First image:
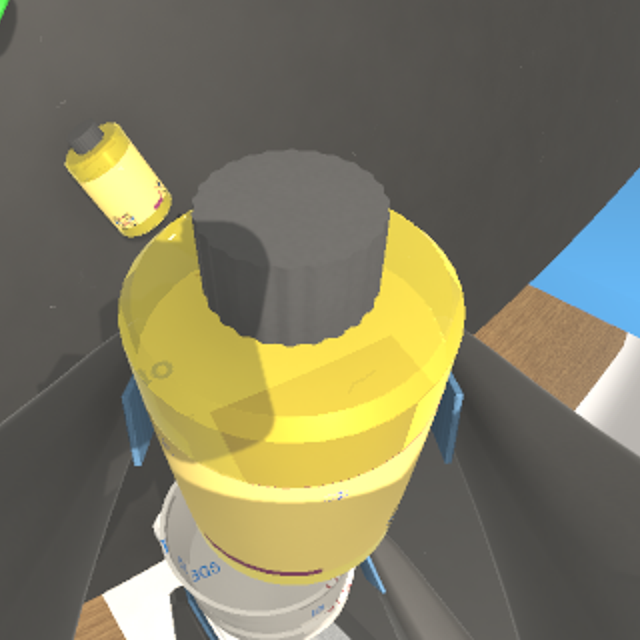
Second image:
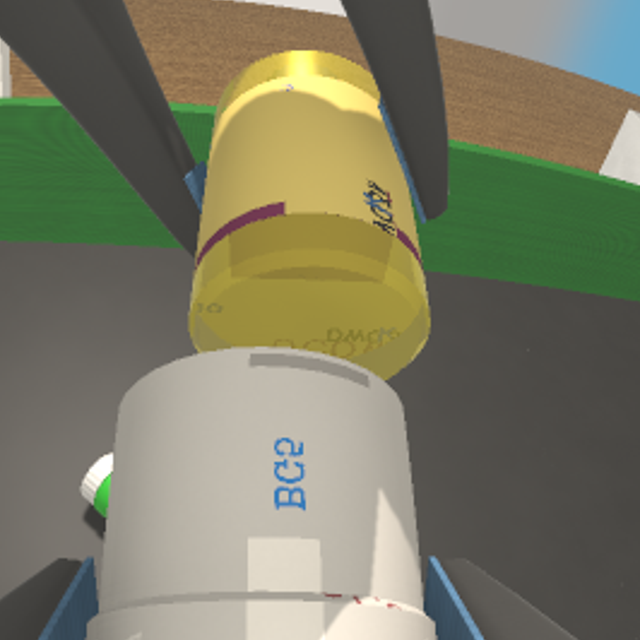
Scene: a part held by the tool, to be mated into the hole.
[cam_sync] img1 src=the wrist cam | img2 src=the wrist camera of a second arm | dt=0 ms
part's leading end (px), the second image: (309, 341)
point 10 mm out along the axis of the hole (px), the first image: (253, 509)
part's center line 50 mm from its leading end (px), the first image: (292, 367)
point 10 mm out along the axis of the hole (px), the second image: (261, 381)
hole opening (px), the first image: (257, 523)
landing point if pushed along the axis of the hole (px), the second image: (313, 421)
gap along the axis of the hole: 16.8 mm
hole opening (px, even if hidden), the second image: (261, 429)
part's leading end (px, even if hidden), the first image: (293, 493)
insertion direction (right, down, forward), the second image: [0.00, 0.86, -0.51]
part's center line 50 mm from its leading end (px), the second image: (305, 168)
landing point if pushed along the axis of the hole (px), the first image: (295, 517)
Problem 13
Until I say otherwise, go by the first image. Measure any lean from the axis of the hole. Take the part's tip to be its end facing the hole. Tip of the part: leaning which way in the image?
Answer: Left
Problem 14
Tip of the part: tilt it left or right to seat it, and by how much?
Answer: Right by 2°
